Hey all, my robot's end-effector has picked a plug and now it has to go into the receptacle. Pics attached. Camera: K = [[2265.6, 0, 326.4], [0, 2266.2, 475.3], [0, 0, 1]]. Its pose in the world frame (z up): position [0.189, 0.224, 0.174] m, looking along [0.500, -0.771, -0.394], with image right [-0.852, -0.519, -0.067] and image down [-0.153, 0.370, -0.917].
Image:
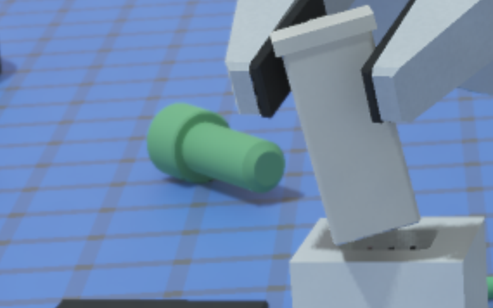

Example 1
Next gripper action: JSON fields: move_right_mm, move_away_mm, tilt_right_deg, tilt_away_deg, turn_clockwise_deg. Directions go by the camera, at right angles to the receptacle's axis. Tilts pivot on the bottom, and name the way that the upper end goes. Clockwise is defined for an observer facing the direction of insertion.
{"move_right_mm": 1.7, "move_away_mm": 7.2, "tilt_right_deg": 11, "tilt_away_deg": -3, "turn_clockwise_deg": 16}
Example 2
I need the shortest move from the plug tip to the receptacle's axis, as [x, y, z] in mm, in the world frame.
[2.3, -7.0, 0.0]
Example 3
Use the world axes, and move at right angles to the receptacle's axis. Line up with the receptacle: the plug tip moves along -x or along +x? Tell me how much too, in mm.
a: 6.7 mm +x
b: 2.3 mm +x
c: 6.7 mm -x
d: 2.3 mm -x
b
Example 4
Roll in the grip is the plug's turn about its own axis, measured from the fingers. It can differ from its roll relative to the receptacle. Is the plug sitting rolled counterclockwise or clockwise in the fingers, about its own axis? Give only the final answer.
Counterclockwise
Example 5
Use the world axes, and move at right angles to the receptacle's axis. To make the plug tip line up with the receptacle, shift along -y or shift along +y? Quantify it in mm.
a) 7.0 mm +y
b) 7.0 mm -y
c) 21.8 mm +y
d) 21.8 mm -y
b
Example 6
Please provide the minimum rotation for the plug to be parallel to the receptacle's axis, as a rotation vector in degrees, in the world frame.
[3, -11, 0]
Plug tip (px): (375, 227)
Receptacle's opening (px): (388, 239)
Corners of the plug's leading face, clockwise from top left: (330, 232), (416, 208), (422, 222), (334, 246)
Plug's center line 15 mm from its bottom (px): (346, 120)
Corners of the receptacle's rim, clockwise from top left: (350, 229), (440, 228), (429, 249), (336, 249)
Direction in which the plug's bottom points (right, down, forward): [0.26, 0.91, 0.33]
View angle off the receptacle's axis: 73°
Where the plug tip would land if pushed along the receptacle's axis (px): (377, 255)
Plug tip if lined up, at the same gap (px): (387, 211)
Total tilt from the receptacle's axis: 12°
